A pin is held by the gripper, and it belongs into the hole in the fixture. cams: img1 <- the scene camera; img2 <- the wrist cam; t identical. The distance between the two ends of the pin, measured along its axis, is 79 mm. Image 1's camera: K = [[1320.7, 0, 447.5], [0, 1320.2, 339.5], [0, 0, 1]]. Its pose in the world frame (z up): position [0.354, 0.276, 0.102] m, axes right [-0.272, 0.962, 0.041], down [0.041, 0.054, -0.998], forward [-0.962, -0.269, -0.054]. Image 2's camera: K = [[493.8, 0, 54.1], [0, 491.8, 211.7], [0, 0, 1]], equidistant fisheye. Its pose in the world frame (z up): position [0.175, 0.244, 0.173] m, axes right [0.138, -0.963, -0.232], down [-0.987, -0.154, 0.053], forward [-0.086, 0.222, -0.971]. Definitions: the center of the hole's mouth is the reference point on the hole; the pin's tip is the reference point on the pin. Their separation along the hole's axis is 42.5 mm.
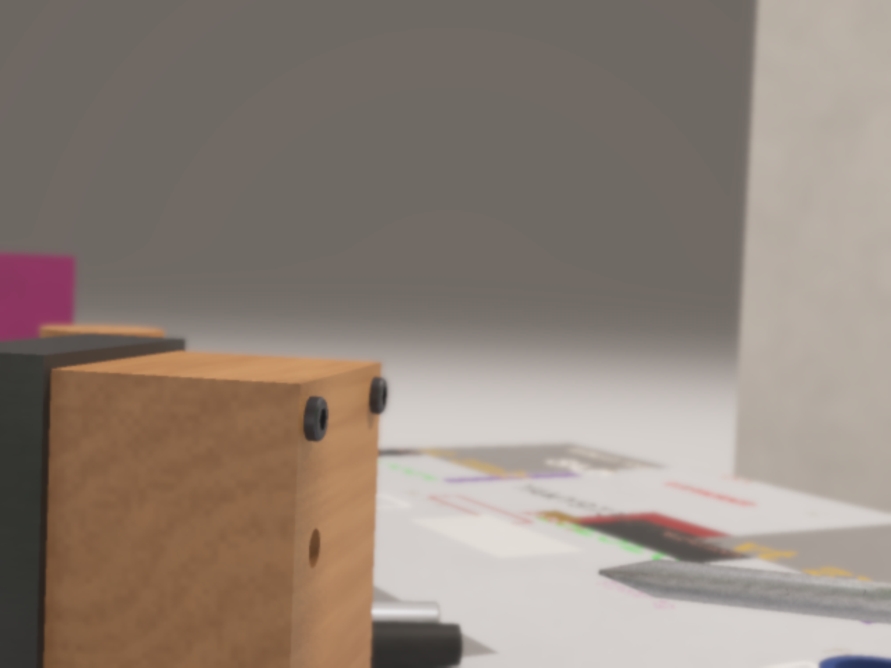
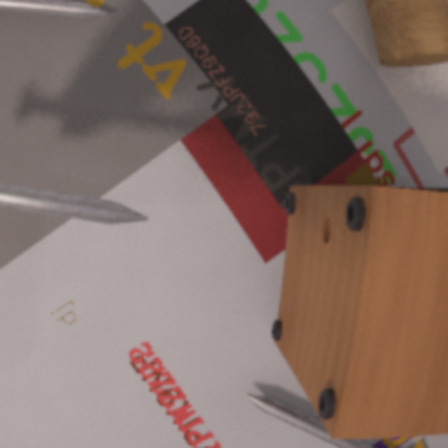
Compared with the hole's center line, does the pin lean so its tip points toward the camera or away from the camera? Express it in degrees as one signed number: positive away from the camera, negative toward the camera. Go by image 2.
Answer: 0.2

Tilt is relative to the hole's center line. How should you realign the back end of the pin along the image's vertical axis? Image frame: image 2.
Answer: Tilt it down

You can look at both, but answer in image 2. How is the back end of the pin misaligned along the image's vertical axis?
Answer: Tilted up

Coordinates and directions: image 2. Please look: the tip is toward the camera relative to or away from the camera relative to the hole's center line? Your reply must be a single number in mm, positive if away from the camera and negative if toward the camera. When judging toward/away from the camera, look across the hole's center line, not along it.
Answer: 0.1
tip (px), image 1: [598, 571]
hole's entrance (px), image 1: [314, 548]
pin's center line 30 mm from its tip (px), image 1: [814, 595]
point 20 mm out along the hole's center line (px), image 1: [445, 558]
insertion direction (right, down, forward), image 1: [-0.98, -0.05, 0.18]
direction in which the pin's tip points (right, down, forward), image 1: [-0.96, -0.06, 0.28]
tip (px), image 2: [147, 218]
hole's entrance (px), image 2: [326, 230]
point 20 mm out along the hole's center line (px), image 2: [245, 225]
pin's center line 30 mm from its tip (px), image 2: [23, 198]
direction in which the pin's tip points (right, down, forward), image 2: [0.96, 0.16, -0.22]
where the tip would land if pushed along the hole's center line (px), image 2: [326, 230]
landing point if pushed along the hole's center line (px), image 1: [314, 548]

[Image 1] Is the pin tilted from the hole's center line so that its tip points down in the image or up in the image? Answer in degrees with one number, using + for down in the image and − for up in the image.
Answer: -1.5
